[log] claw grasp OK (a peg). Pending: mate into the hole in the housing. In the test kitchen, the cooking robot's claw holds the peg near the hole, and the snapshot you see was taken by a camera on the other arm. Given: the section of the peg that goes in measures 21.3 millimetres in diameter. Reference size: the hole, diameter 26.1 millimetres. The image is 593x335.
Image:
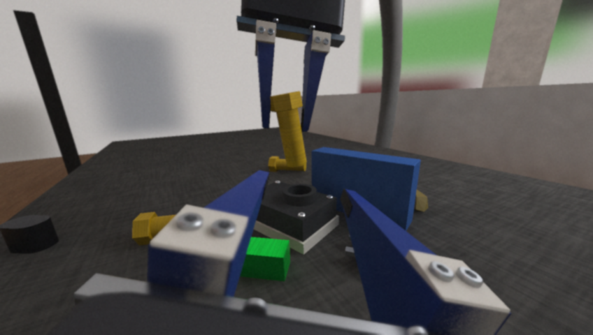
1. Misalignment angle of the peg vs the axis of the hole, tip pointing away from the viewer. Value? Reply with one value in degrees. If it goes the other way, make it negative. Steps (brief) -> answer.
If it were straight, the peg would be seen about 74° from end-on
It's seen about 72° from end-on
Its rear end leans 74 - 72 = 2° toward the viewer, so its tip points away from the viewer
=> 2
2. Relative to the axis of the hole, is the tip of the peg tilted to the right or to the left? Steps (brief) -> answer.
Tip at [296, 163]
50 mm back along its center line: [287, 115]
If it were straight, that would be at [295, 114]
The difference has a component of 7.6 px to the left
At about 1.02 px/mm, that's 7.6 / 1.02 = 7.5 mm
Its rear end leans asin(7.5 / 50) = 9° that way, so its tip points to the right
=> Right
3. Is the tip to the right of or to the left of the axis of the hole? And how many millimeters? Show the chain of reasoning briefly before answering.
Tip at [296, 163], hole at [299, 189]
Gap along the axis ≈ 28.3 mm
Pushed straight in, it lands at [297, 188]
Its miss has a component of 2.4 px to the left
Scale that way ≈ 0.93 px/mm
Offset = 2.4 / 0.93 = 2.6 mm
=> Left, 2.6 mm
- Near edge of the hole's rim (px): [299, 194]
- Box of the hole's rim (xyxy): [287, 185, 311, 194]
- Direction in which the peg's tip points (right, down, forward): [0.17, 0.93, 0.33]
